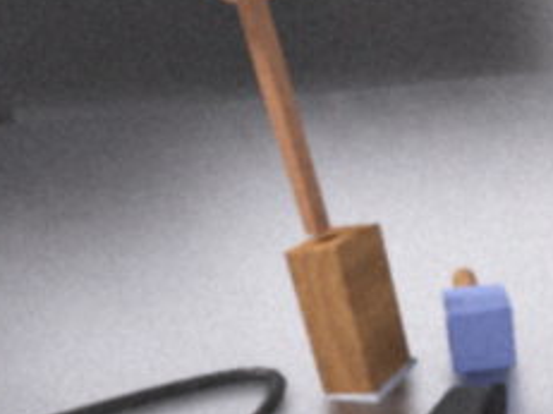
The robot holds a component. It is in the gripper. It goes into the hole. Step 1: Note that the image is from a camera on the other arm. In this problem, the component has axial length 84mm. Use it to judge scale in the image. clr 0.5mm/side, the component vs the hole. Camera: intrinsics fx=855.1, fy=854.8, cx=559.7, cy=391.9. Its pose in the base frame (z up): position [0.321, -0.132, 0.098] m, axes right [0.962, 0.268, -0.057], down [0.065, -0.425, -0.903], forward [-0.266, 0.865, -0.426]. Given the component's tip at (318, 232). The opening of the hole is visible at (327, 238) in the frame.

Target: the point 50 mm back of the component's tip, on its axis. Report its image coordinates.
(260, 33)
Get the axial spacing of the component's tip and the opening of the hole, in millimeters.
1.5 mm
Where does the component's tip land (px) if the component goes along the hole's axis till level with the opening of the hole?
(320, 237)
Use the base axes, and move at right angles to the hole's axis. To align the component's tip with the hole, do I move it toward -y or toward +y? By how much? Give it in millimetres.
-y, 2.4 mm
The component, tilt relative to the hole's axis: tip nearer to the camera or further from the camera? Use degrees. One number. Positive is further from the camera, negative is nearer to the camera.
-3
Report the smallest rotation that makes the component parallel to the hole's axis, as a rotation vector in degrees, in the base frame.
[1, 3, 0]
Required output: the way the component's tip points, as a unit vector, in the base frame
[0.14, -0.02, -0.99]
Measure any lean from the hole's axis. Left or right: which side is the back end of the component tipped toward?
Left
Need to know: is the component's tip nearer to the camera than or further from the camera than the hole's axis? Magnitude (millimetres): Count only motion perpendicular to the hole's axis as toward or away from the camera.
Unclear from this view: probably between 8.0 mm nearer and 6.0 mm further. I'd look again from closer, or from another side.
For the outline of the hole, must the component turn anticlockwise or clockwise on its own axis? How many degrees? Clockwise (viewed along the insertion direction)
Hard to tell from this view: probably between 29 deg clockwise and 12 deg anticlockwise. A closer look or another angle would help.
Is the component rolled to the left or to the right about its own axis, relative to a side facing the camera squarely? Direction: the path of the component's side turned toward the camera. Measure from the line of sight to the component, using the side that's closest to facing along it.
left
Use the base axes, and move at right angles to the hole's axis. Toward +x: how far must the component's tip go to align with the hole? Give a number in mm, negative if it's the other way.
3.7
